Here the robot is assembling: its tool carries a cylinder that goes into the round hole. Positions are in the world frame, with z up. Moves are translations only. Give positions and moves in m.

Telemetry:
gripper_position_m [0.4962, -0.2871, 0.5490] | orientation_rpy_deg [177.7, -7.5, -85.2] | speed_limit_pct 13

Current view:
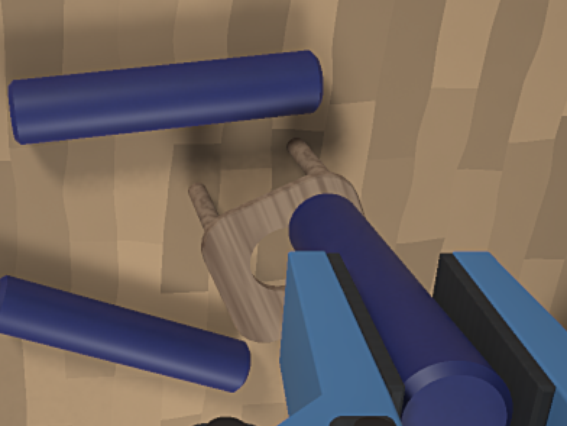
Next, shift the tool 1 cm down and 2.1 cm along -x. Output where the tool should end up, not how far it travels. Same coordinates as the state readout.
[0.4752, -0.2871, 0.5390]
